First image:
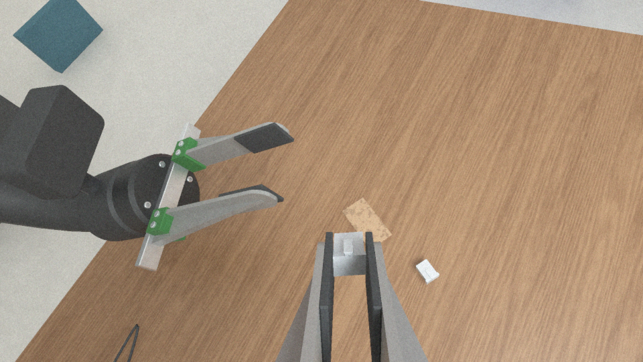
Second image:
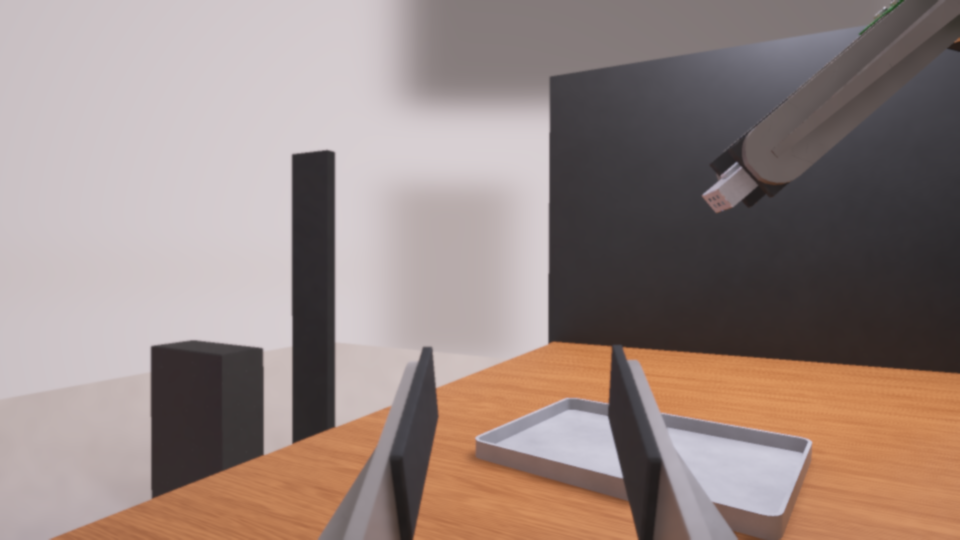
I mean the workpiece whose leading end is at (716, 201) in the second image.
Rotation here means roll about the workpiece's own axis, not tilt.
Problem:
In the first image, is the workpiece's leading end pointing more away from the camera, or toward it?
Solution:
Away
